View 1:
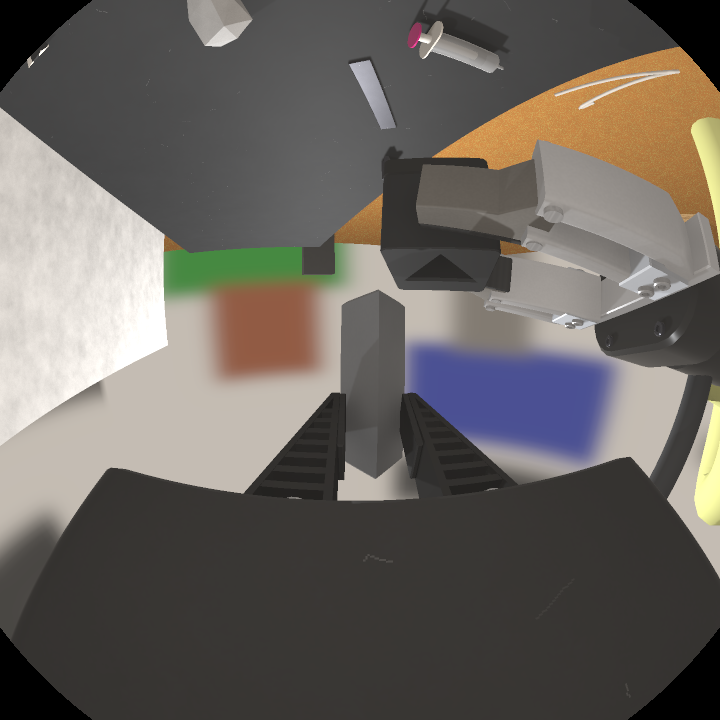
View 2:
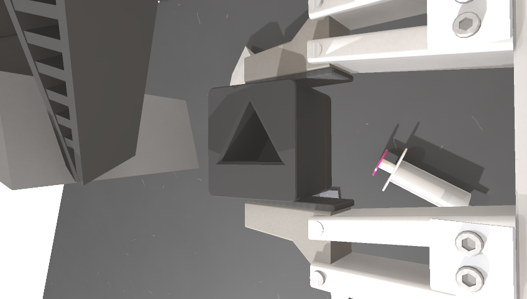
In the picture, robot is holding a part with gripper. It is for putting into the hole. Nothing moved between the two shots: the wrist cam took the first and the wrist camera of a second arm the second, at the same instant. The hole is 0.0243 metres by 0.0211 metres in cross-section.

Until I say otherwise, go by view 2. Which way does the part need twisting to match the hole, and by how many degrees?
Counterclockwise, 18°
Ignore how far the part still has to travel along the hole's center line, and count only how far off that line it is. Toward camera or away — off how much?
22 mm away from the camera.
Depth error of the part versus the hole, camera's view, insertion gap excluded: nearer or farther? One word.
farther
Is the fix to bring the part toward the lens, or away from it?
Toward the lens, 22 mm.
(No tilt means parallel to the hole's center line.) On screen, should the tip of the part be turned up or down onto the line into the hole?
down
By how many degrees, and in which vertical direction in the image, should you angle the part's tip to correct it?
2° down
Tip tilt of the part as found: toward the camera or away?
As found, the tip is tilted 3° away from the camera.
